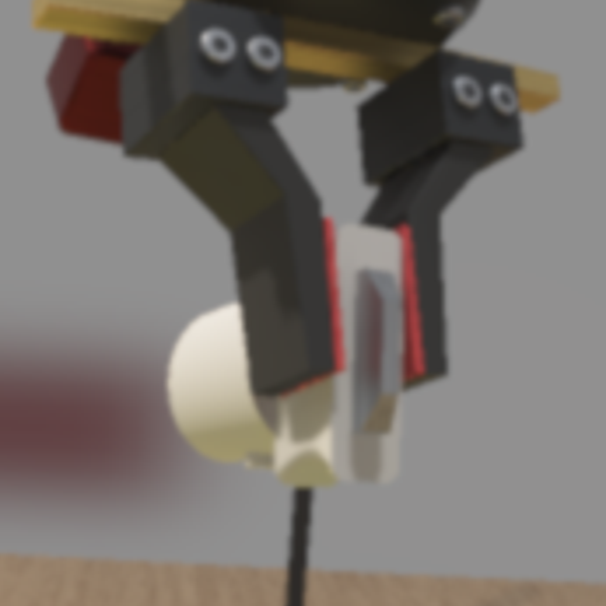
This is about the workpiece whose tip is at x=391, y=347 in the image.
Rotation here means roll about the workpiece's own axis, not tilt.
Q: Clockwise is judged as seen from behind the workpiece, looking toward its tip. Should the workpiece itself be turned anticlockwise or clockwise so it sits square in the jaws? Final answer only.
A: Clockwise
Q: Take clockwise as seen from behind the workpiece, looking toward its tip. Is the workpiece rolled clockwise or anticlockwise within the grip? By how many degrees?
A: 4 degrees anticlockwise
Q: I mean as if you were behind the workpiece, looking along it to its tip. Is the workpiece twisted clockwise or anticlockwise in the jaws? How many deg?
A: 4 degrees anticlockwise
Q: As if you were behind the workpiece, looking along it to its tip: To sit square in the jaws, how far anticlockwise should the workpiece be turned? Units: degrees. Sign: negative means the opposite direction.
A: -4
